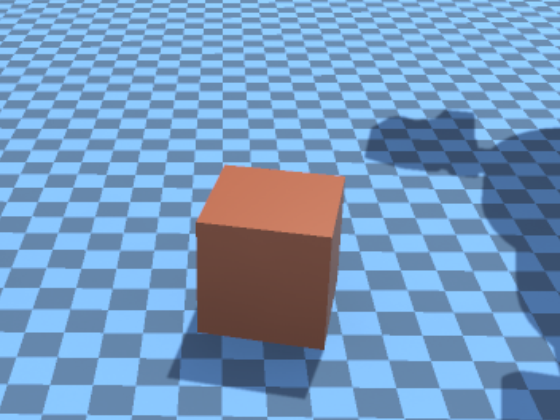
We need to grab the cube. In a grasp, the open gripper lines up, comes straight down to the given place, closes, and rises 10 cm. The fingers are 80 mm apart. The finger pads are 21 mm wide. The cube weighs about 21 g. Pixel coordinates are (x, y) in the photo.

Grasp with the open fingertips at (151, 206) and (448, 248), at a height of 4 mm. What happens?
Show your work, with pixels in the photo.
Way in: clear.
Between the pads: nothing. They close 6 mm to the side of it.
Answer: The fingers miss it, and close on air.
